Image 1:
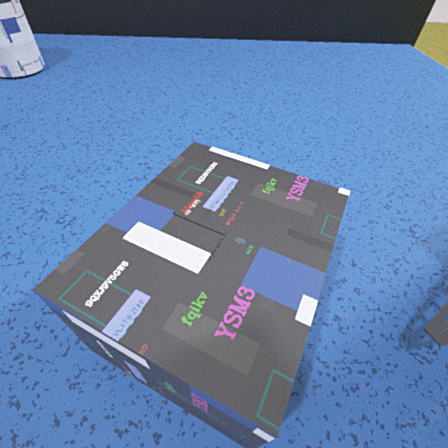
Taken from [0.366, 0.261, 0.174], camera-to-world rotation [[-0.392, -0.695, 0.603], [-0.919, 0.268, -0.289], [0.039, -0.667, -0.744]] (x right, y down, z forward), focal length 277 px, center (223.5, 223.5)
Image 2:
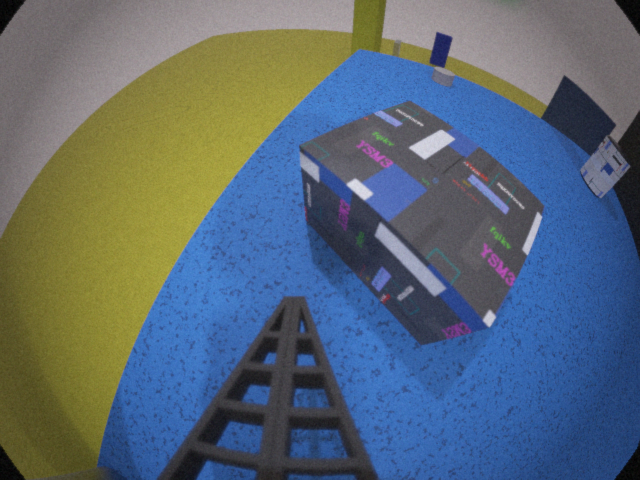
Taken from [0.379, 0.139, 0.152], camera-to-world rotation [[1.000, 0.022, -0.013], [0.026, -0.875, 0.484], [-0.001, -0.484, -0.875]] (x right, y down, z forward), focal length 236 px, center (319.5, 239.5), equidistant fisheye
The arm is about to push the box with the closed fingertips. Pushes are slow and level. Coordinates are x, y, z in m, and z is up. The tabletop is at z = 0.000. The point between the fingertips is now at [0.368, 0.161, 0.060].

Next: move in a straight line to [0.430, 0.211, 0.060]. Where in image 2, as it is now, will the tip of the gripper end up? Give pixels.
[421, 206]

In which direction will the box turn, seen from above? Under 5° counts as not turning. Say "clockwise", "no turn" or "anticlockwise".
no turn

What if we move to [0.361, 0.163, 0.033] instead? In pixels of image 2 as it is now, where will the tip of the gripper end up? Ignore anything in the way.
[286, 311]

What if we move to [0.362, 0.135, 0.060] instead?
[274, 365]
